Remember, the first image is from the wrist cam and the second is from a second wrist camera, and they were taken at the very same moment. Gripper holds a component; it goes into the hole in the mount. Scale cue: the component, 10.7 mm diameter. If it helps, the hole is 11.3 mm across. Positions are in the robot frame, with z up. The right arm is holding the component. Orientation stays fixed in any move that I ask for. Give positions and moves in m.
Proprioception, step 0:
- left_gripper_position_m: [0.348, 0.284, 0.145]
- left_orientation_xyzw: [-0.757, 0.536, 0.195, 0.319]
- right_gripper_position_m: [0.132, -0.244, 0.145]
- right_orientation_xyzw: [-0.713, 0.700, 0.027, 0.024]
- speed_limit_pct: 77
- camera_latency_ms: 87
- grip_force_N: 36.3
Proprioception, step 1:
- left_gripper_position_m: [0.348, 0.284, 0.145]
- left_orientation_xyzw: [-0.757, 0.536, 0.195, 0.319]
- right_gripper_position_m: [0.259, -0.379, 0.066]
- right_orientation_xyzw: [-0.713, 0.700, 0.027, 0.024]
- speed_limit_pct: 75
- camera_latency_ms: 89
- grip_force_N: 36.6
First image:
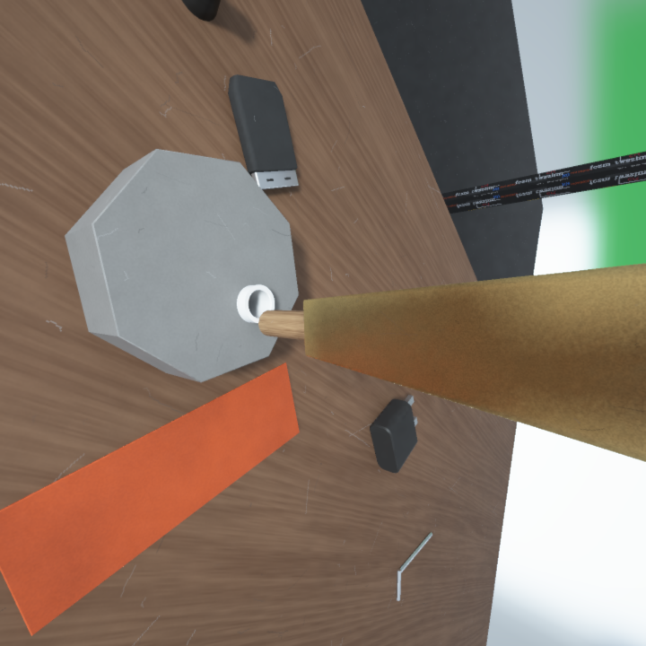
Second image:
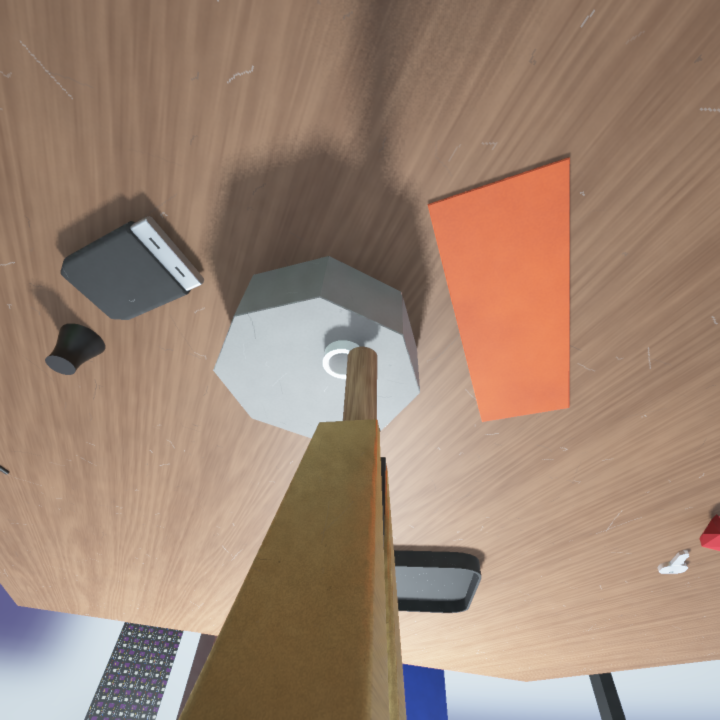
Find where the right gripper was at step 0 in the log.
[0.132, -0.244, 0.145]
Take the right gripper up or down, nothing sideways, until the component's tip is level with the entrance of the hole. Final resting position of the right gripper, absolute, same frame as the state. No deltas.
[0.259, -0.379, 0.065]
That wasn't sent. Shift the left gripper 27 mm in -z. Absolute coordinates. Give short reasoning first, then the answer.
Now at [0.348, 0.284, 0.145]
Move by [0.000, 0.000, -0.027]
x: 0.348 + 0.000 = 0.348
y: 0.284 + 0.000 = 0.284
z: 0.145 - 0.027 = 0.118
Answer: [0.348, 0.284, 0.118]
